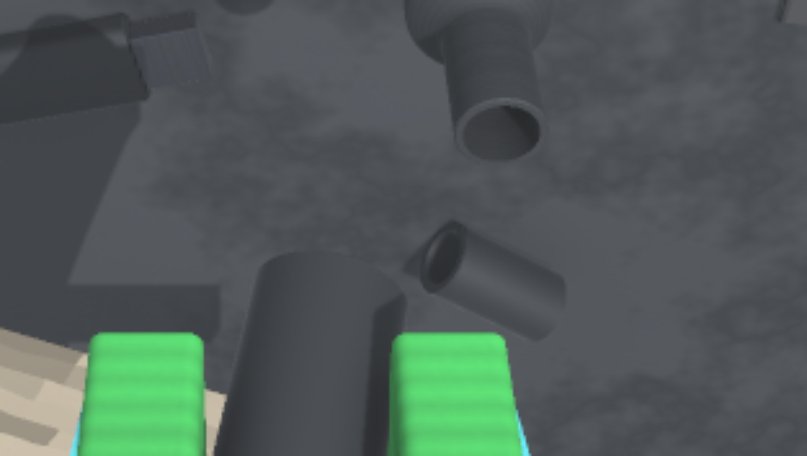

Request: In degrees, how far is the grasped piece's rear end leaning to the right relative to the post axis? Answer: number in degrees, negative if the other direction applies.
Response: -12

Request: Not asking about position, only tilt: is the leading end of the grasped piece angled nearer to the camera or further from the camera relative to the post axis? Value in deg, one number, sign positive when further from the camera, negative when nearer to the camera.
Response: -5

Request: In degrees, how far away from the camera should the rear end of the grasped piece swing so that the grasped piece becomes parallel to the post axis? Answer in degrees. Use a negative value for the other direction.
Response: -5

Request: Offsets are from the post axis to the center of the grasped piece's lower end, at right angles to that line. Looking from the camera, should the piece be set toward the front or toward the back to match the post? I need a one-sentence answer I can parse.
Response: It should be set toward the back.

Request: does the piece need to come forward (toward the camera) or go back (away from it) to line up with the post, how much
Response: back, 6.6 mm

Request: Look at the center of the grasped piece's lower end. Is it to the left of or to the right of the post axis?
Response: left

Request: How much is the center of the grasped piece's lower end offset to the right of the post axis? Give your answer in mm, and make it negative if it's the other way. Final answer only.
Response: -18.4
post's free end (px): [501, 134]
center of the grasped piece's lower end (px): [330, 294]
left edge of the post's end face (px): [454, 138]
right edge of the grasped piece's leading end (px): [408, 302]
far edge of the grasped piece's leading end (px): [340, 338]
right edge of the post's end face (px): [549, 129]
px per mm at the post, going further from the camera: 6.7
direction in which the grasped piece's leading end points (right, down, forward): [0.20, -0.65, 0.73]
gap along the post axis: 24.6 mm
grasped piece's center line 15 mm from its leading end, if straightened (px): [336, 438]
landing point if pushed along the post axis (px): [322, 106]
